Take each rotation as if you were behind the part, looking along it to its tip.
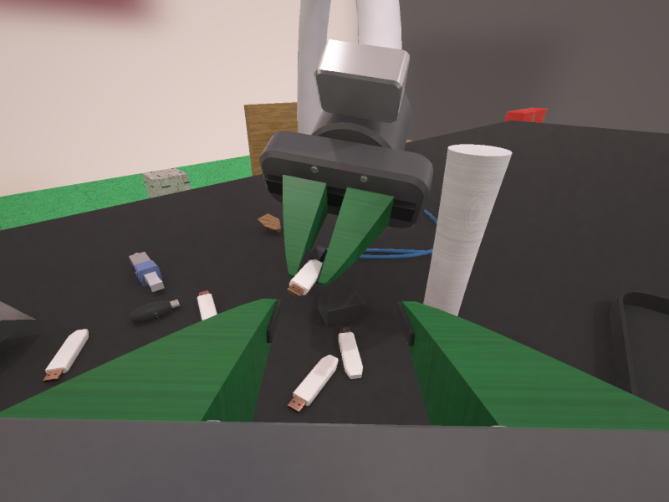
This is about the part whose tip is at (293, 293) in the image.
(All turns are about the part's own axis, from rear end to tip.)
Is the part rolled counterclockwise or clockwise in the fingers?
Counterclockwise

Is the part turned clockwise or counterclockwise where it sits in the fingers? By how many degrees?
17° counterclockwise
